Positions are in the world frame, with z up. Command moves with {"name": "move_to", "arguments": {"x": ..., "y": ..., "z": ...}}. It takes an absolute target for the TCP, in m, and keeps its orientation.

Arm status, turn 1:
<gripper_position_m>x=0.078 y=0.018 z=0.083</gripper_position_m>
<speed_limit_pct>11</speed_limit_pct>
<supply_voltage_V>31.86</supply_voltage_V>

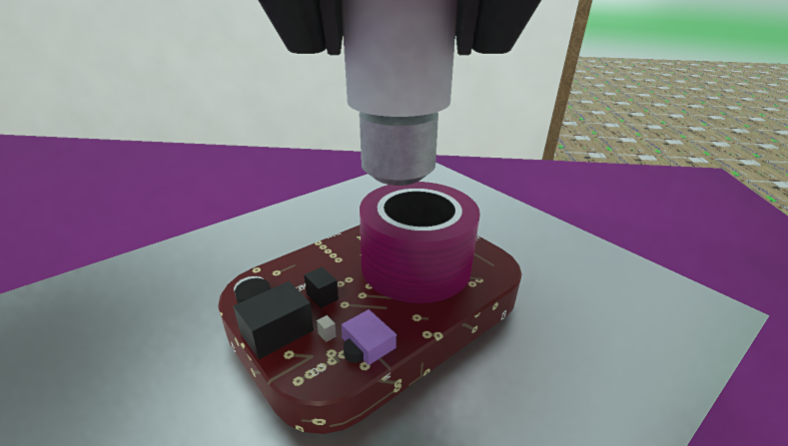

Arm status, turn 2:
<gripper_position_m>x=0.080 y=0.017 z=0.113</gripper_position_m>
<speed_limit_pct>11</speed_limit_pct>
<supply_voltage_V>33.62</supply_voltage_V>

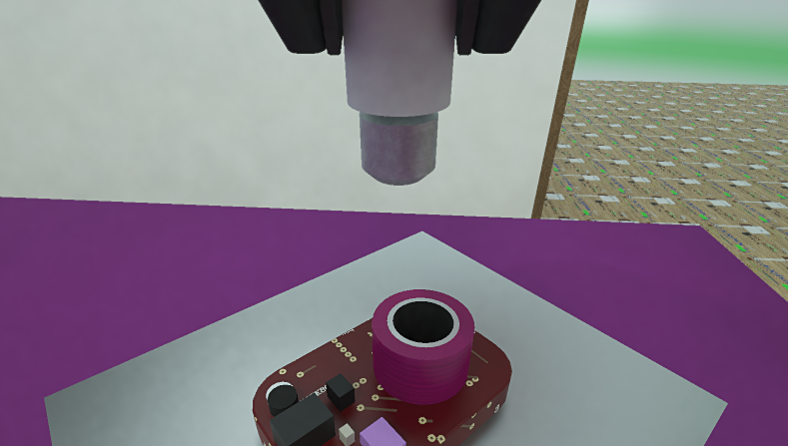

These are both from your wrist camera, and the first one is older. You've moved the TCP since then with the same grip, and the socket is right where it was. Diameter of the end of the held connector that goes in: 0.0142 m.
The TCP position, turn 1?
x=0.078 y=0.018 z=0.083
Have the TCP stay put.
{"name": "move_to", "arguments": {"x": 0.080, "y": 0.017, "z": 0.113}}
